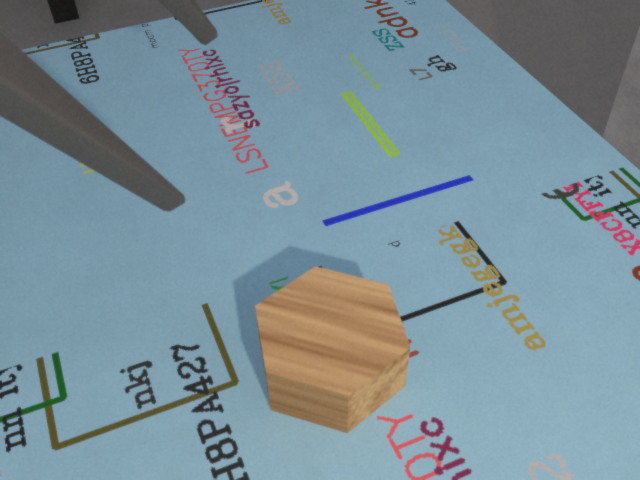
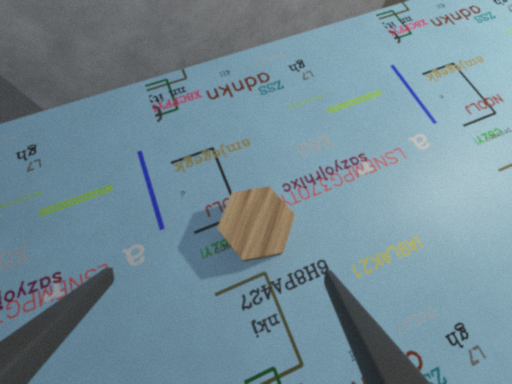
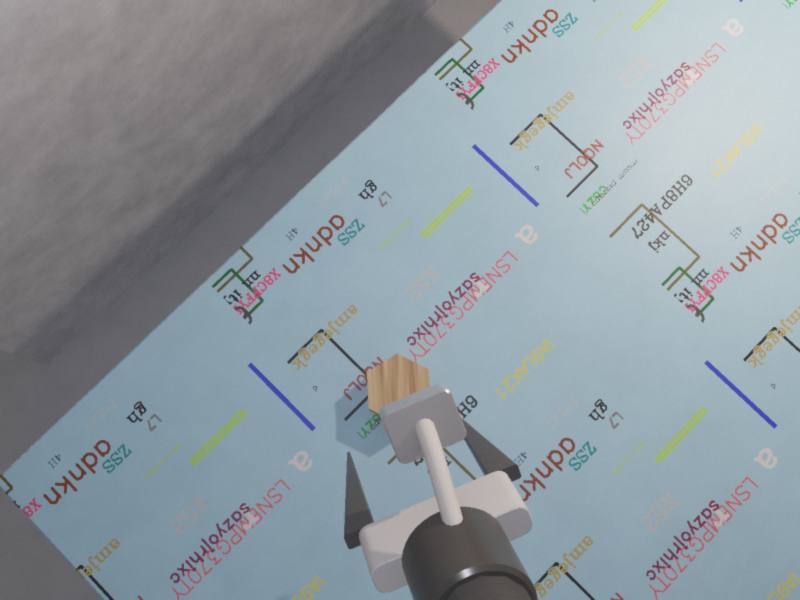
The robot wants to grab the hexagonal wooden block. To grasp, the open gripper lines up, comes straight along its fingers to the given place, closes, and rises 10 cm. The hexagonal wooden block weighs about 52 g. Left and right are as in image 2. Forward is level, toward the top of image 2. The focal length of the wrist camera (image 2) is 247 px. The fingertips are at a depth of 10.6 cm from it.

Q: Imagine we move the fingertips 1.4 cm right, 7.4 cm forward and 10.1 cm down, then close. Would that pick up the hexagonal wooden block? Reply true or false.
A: false

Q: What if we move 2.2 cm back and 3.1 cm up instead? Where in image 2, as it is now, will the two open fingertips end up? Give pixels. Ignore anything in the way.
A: (39, 357) and (361, 359)

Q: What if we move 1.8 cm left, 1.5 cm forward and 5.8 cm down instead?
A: (136, 250) and (271, 252)

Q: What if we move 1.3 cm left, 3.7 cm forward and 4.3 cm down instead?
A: (139, 212) and (279, 214)

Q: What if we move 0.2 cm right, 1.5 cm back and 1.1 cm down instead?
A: (124, 309) and (325, 311)
